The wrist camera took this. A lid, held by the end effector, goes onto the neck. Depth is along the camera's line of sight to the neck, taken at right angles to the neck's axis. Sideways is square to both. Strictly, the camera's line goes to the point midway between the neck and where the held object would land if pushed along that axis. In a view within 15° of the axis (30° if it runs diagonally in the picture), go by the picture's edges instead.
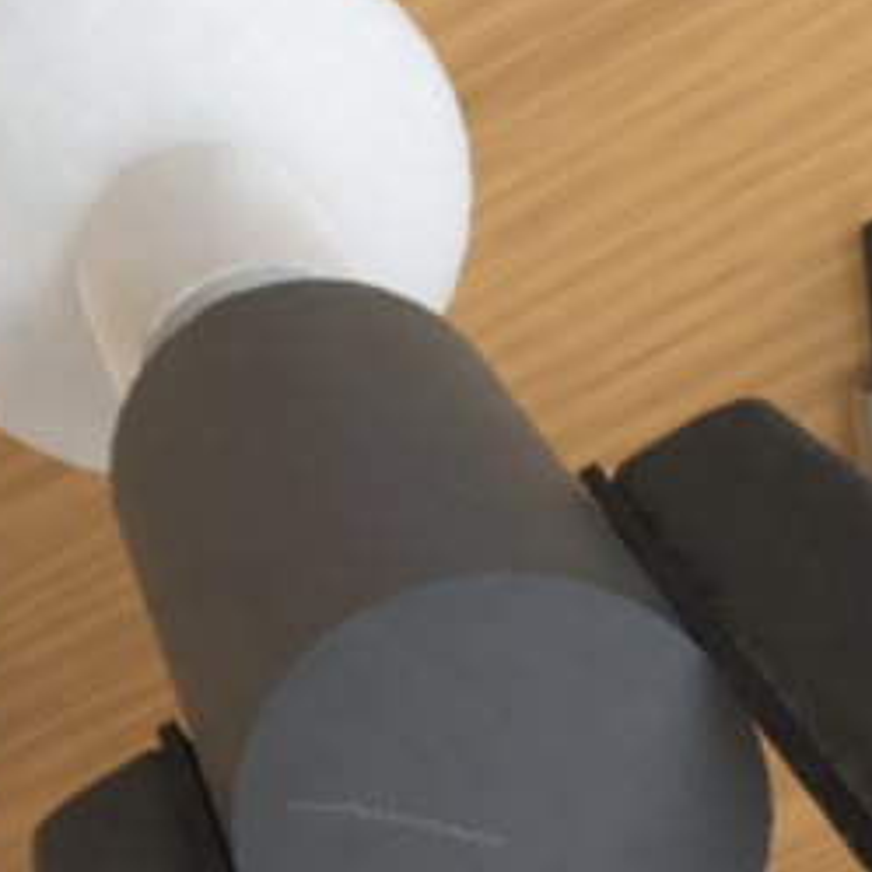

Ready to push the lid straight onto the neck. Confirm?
Yes. It's lined up and straight, so slide it straight on.

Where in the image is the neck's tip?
[274, 398]

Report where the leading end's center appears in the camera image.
[312, 468]

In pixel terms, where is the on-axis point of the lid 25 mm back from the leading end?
[472, 768]

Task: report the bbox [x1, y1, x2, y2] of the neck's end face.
[130, 261, 419, 532]

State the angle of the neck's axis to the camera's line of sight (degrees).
25°

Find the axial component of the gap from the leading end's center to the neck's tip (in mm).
7.9 mm

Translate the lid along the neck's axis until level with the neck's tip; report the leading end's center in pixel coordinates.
[275, 398]
